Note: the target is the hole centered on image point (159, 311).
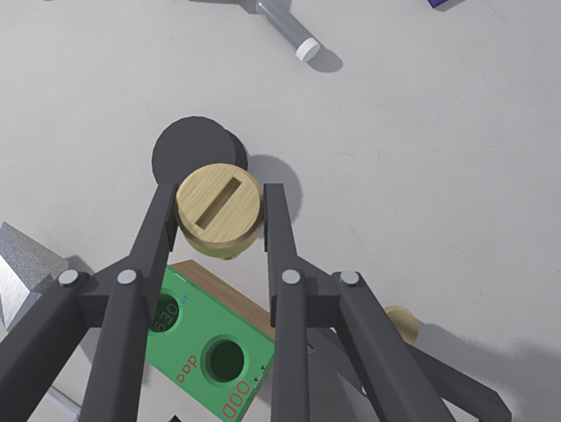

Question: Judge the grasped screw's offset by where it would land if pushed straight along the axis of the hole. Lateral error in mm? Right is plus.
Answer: 30.2 mm
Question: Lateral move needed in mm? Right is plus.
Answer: -30.2 mm
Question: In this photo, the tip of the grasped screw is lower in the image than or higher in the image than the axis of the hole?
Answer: Higher
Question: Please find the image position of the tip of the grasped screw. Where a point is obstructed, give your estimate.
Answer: x=227, y=243
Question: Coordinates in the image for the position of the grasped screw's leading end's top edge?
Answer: x=227, y=227
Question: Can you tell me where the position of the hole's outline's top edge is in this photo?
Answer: x=161, y=292
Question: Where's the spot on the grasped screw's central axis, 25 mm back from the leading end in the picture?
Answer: x=223, y=227
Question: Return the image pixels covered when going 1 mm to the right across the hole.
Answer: 2.2
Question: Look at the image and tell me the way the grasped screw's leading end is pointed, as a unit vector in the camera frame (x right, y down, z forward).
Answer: [0.00, 0.44, 0.90]
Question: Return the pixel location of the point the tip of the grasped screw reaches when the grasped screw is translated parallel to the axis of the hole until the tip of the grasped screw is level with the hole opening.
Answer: x=228, y=249
